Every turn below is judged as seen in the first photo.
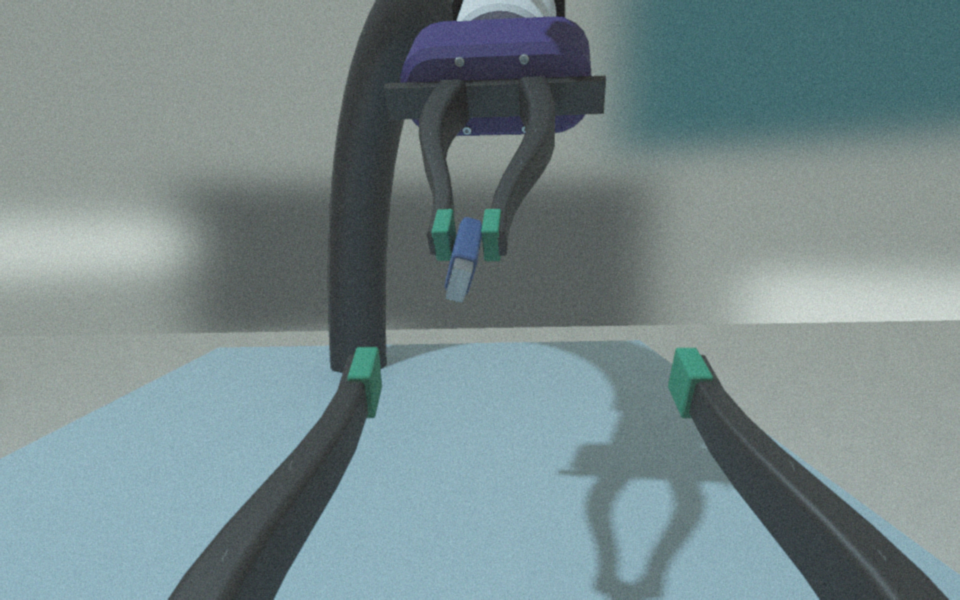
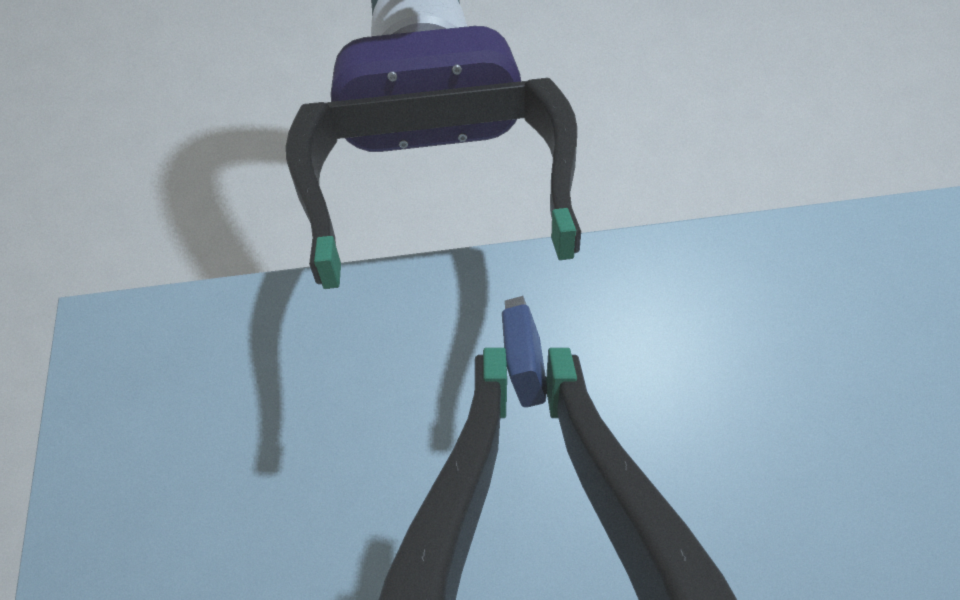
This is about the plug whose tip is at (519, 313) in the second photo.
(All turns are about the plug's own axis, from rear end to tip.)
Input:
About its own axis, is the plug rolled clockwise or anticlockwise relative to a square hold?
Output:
Clockwise
